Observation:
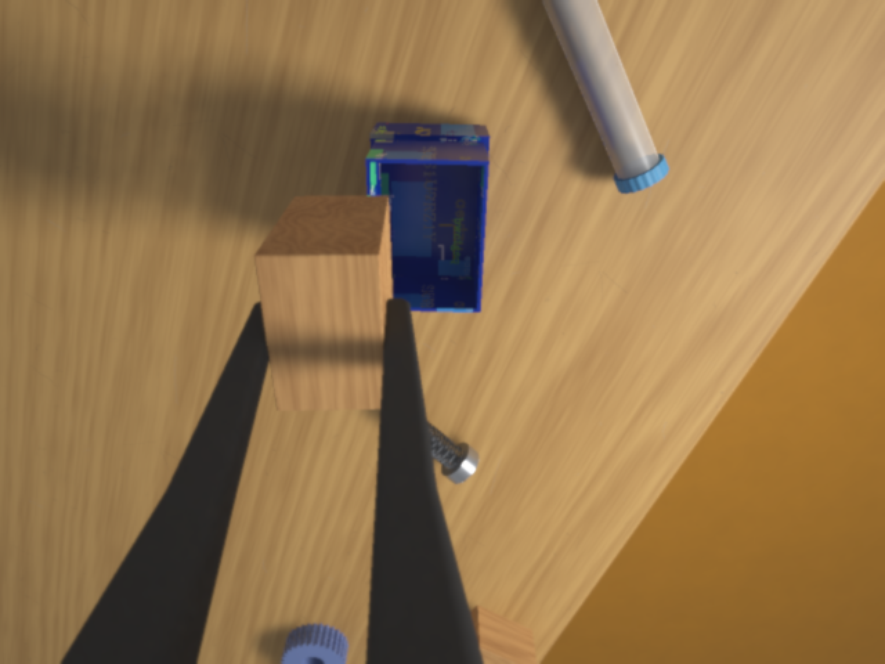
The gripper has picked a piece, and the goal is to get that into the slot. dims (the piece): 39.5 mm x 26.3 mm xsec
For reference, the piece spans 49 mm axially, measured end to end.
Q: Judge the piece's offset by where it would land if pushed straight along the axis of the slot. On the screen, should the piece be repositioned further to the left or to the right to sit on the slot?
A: It should be repositioned further to the right.
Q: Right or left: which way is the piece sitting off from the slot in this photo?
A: left
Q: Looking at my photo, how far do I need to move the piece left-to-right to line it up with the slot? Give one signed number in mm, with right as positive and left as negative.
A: +22 mm
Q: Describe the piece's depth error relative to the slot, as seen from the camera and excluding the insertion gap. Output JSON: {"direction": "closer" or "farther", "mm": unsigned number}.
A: {"direction": "farther", "mm": 9}
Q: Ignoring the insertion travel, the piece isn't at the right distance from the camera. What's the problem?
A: It's too far from the camera.
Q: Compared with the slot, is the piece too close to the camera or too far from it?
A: Too far
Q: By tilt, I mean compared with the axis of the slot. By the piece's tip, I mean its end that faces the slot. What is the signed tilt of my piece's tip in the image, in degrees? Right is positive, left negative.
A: -2°
